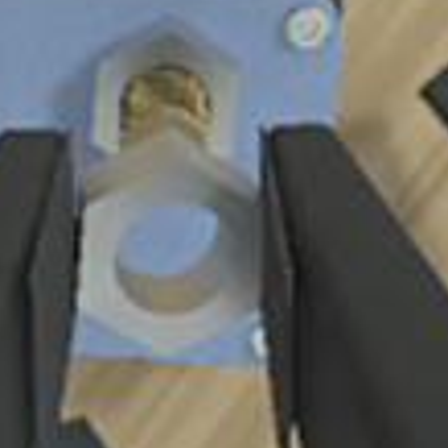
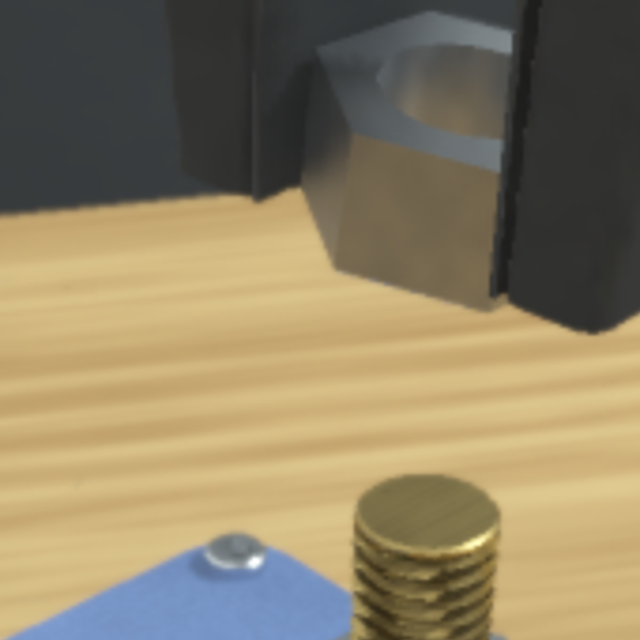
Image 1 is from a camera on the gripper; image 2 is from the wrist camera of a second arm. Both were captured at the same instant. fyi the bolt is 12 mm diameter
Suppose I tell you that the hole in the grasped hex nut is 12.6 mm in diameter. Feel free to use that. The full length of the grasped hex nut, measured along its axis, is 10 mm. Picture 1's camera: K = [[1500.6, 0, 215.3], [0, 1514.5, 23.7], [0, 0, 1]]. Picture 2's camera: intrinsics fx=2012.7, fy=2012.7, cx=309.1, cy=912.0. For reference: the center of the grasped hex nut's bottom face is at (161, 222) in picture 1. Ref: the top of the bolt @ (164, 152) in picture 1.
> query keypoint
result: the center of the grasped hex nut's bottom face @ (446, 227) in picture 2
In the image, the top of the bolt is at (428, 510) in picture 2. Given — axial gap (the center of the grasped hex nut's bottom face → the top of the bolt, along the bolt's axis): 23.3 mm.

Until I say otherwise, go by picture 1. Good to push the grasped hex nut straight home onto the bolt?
Not yet. Tilt the grasped hex nut's rear end 8° to the left, pivoting on its leading end. Then slide it straight on.
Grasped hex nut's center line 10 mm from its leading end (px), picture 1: (173, 258)
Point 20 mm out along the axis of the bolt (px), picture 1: (162, 211)
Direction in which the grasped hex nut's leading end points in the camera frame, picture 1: [-0.16, -0.25, 0.95]
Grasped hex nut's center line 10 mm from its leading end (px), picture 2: (471, 92)
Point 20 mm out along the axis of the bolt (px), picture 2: (444, 271)
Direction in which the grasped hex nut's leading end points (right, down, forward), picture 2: [-0.12, 0.65, 0.75]
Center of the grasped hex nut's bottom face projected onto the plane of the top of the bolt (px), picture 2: (427, 509)
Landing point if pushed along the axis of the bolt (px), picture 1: (163, 152)
